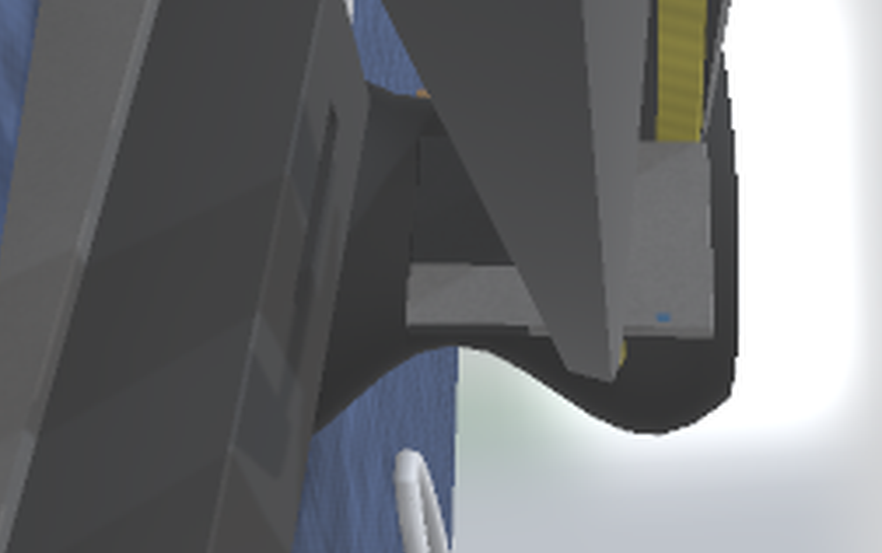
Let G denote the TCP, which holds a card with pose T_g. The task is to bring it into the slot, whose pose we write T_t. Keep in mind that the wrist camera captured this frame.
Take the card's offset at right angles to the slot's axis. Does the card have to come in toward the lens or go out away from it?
in
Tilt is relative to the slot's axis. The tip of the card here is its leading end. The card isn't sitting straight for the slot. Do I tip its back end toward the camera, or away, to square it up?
Toward
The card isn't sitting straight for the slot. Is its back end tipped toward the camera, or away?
Away
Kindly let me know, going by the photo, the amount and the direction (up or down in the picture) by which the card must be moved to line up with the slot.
Up, 2 mm
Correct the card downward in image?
No
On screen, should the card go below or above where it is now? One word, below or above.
above
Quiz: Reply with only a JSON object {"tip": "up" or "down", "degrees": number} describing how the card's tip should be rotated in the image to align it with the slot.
{"tip": "up", "degrees": 1.8}
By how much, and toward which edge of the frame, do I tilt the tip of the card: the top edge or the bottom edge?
1.8° toward the top edge
